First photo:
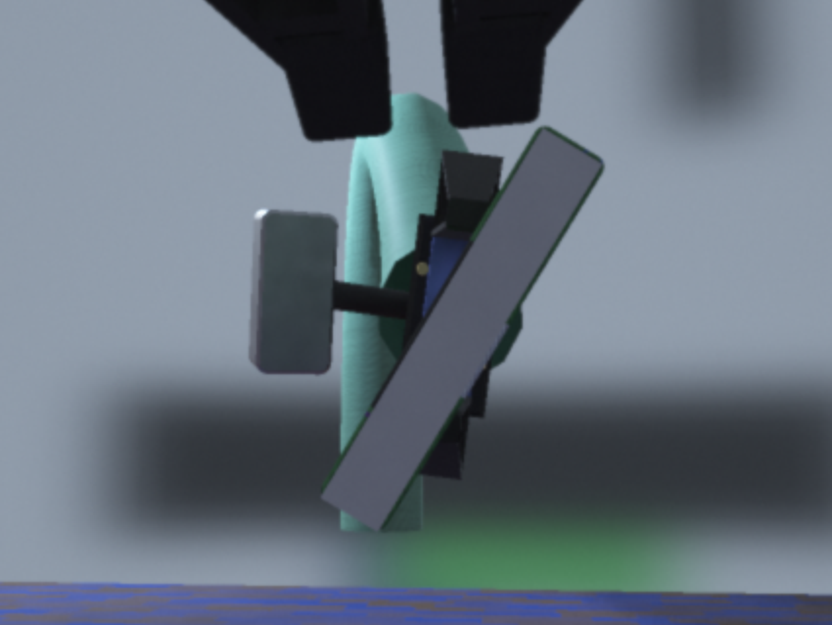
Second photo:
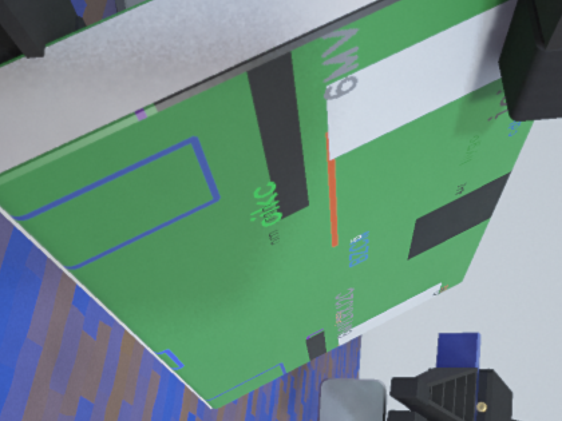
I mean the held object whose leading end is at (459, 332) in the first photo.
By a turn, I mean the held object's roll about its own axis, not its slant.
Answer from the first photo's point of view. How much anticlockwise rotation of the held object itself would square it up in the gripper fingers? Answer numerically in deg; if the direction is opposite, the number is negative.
24
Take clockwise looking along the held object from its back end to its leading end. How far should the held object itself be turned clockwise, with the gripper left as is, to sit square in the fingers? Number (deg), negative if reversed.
24
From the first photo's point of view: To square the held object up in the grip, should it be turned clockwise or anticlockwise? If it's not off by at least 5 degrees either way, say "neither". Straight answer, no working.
anticlockwise
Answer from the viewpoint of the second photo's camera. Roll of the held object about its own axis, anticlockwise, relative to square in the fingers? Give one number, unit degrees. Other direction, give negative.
24
